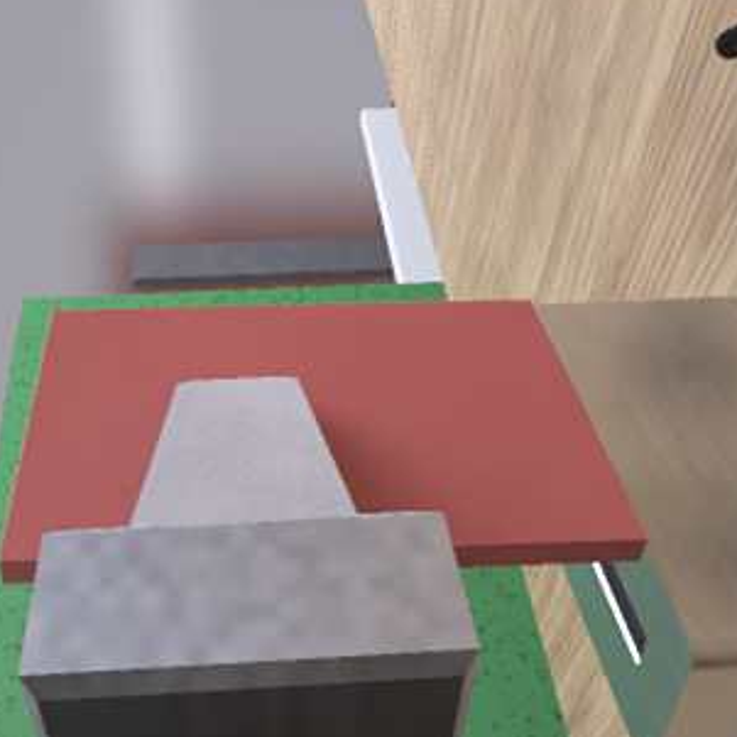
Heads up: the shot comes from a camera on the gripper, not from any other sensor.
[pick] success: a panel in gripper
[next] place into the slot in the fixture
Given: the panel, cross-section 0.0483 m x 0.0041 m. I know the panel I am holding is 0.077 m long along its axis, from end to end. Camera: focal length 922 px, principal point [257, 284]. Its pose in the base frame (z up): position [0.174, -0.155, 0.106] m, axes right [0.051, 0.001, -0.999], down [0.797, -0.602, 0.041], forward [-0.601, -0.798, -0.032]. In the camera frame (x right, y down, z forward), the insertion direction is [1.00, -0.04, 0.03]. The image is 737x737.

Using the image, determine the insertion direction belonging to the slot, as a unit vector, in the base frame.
[0.00, 0.00, -1.00]
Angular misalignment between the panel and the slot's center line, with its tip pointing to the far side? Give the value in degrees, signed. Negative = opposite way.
1
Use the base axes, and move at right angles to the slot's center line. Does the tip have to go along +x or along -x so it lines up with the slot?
+x
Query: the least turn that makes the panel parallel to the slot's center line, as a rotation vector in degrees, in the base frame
[1, 0, 0]
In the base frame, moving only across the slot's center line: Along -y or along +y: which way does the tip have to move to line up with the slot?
-y
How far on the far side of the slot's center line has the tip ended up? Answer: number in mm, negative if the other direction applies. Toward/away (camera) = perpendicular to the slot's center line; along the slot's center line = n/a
-10
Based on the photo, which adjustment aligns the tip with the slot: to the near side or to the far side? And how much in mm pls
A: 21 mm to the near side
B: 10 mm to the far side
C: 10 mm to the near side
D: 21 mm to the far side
B
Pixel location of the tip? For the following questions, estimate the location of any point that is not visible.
[578, 411]
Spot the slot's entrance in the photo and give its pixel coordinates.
[576, 504]
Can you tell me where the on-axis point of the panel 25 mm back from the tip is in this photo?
[402, 416]
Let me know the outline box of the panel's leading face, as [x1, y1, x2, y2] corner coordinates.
[526, 299, 649, 561]
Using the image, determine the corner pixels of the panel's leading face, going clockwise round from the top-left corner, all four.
[531, 299], [649, 539], [640, 561], [526, 319]
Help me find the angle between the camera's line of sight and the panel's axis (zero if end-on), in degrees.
69
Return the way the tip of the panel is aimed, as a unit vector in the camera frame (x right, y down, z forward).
[1.00, -0.02, 0.04]
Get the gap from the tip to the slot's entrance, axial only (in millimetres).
2
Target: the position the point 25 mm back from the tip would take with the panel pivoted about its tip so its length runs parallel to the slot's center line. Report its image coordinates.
[402, 419]
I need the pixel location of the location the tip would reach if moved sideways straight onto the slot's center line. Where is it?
[564, 505]
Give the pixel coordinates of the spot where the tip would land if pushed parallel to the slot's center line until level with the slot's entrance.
[591, 411]
